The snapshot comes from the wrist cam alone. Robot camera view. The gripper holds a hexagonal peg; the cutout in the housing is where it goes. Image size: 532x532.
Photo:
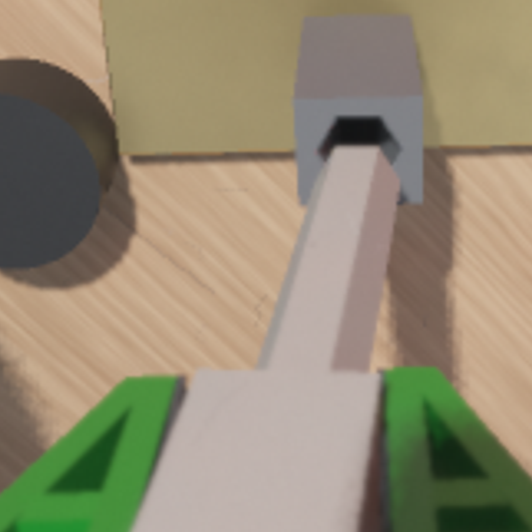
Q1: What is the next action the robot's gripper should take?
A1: Swing the hexagonal peg's back end 6° right, pivoting on its tip. Move the hexagonal peg 1.2 mm farther from the camera. Then slide it straight in.
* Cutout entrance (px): x=359, y=152
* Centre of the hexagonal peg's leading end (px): x=358, y=181
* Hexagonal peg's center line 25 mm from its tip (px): x=335, y=272
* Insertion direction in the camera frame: [-0.05, -0.45, 0.89]
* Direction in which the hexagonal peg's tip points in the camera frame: [0.05, -0.45, 0.89]
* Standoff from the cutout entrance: 12.6 mm
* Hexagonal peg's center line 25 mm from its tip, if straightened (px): x=359, y=272
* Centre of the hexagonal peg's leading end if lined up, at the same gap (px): x=360, y=189
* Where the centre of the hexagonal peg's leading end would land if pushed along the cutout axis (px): x=357, y=144
